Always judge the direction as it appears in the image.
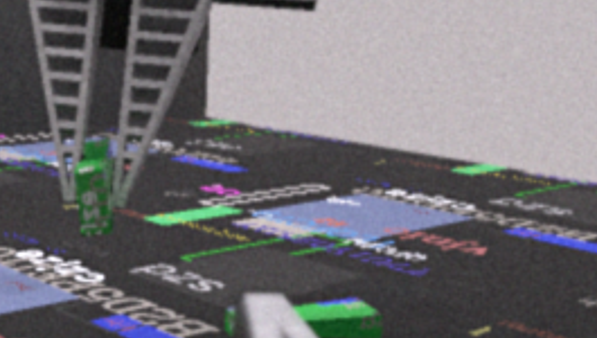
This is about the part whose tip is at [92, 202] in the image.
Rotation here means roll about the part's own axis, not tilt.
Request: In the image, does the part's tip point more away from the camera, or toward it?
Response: toward
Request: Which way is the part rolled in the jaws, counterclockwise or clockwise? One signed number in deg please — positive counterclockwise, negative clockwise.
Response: +12
